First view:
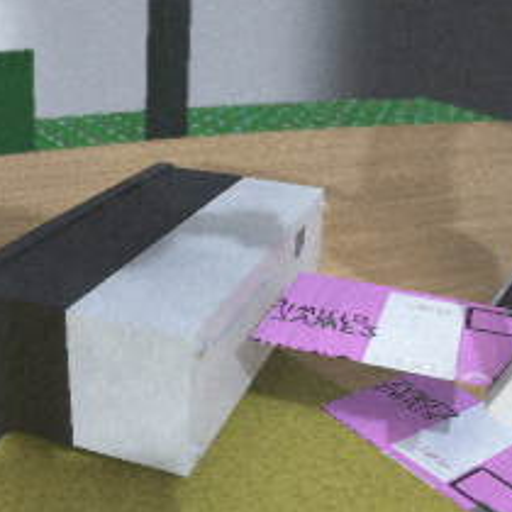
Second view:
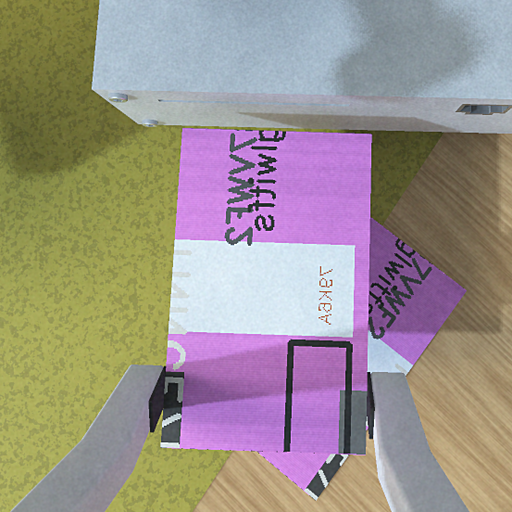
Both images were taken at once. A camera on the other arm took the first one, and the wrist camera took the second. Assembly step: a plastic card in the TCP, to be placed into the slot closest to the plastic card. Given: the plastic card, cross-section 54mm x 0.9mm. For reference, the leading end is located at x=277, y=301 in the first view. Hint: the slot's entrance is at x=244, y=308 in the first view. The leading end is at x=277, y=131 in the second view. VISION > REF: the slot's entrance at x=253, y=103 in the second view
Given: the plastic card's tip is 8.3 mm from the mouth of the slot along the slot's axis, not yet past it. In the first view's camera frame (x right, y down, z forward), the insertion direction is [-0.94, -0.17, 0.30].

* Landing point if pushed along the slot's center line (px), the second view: x=278, y=102
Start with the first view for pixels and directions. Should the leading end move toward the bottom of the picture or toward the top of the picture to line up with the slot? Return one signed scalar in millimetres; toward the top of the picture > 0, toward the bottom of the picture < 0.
-3.8
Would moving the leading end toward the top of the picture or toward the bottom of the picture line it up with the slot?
Down
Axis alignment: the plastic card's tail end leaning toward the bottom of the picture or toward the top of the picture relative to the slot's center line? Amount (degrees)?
0°
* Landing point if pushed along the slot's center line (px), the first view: x=251, y=297
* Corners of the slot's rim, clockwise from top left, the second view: x=158, y=99, x=348, y=104, x=348, y=106, x=160, y=101
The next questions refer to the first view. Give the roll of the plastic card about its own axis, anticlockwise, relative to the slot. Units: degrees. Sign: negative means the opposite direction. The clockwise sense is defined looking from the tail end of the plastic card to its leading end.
-1
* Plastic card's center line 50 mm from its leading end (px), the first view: x=439, y=332
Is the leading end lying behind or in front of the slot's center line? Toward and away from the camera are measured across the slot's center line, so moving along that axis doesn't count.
Behind
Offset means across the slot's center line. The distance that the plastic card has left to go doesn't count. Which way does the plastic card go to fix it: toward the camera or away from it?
Toward the camera, 6.1 mm.
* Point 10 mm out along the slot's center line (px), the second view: x=252, y=136
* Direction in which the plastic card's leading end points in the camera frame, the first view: [-0.94, -0.18, 0.30]
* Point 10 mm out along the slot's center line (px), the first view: x=276, y=314
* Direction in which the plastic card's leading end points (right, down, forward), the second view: [0.03, -0.99, 0.16]
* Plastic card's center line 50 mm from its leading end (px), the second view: x=269, y=310
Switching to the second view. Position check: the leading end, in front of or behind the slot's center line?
In front
